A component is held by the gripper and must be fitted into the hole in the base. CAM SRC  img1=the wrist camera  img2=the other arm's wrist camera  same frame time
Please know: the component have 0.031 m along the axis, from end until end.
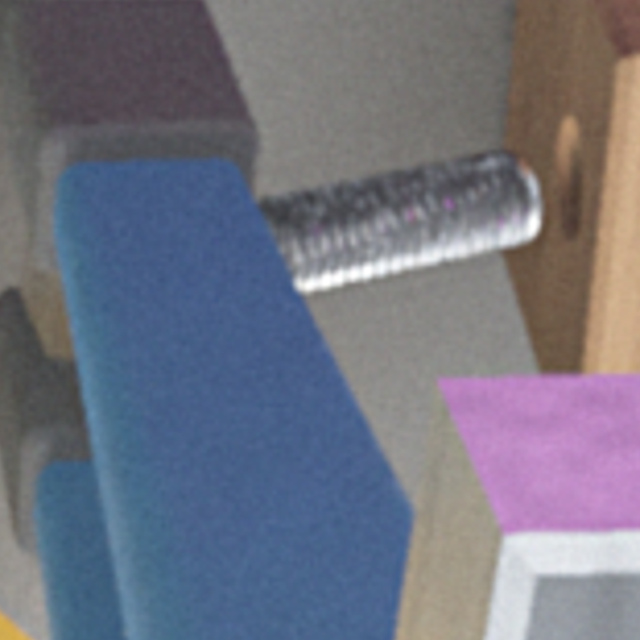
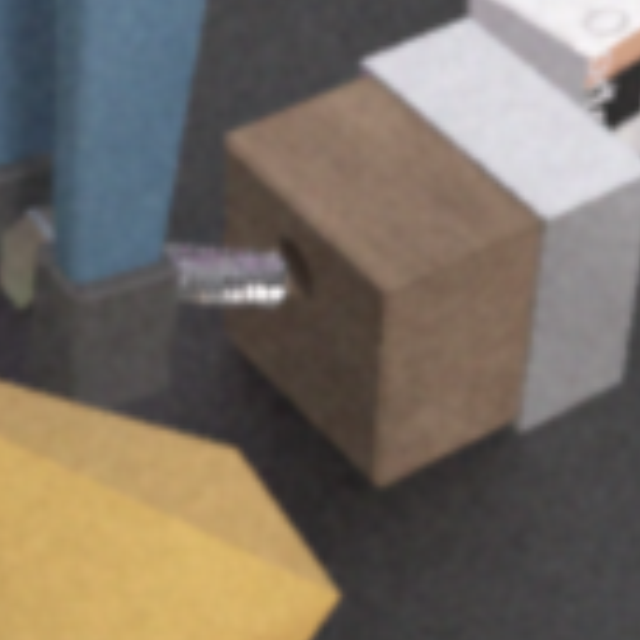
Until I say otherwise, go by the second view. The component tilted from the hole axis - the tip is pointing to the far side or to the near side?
far side

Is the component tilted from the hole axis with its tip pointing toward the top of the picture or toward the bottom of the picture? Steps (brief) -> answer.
Tip at [270, 280]
30 mm back along its center line: [34, 261]
If it were straight, that would be at [28, 389]
The difference has a component of 112.5 px toward the top of the picture
At about 10.06 px/mm, that's 112.5 / 10.06 = 11.2 mm
Its back end leans asin(11.2 / 30) = 22° that way, so its tip points toward the bottom of the picture
Final answer: down
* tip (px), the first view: [512, 196]
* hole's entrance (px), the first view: [569, 179]
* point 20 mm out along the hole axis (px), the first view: [231, 188]
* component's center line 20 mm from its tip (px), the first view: [225, 254]
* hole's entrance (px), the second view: [292, 268]
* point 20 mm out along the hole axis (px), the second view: [136, 338]
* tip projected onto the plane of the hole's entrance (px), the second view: [296, 268]
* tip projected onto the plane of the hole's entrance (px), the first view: [570, 194]

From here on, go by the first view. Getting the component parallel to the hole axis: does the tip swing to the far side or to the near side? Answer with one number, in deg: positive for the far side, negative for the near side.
-26

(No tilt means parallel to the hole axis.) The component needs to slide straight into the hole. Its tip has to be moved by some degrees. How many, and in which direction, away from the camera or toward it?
26 degrees, toward the camera.
